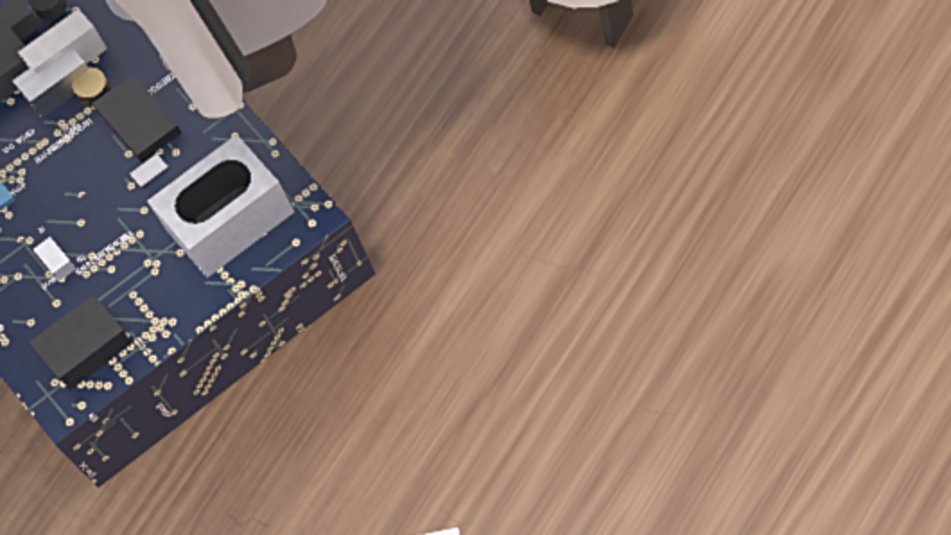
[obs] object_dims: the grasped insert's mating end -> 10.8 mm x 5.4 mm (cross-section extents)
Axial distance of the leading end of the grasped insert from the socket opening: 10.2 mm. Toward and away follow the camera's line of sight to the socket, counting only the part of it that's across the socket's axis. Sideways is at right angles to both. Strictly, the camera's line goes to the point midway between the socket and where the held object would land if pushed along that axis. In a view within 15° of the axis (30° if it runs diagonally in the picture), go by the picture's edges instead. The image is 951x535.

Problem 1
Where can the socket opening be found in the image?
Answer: [213, 191]
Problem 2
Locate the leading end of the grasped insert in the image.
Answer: [259, 71]
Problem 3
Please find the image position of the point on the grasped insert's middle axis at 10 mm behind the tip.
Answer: [242, 21]
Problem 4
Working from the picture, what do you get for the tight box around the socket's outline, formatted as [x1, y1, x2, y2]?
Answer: [174, 159, 251, 223]
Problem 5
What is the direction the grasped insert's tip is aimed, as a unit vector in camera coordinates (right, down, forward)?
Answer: [0.02, 0.46, 0.89]
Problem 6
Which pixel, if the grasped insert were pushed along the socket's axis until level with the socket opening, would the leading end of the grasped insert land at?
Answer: [278, 110]
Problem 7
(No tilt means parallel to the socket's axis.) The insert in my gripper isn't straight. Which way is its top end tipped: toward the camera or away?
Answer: Away from the camera.
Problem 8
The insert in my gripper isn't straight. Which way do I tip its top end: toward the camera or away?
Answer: Toward the camera.
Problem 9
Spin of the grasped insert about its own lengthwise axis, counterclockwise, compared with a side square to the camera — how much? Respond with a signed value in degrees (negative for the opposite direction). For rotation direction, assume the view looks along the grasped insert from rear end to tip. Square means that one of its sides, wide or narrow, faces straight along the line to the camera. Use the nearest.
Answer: 8
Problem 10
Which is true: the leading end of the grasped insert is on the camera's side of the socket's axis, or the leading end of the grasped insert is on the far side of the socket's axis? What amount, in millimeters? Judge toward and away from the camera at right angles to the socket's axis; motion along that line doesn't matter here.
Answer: Far side, 7 mm
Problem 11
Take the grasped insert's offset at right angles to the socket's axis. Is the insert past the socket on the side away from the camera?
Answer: Yes
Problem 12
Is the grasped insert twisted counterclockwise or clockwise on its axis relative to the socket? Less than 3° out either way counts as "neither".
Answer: Clockwise
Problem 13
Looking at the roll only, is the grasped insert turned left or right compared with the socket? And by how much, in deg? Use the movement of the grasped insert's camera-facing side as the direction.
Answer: Left, 11°
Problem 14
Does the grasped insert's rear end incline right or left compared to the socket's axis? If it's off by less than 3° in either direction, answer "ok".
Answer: Right
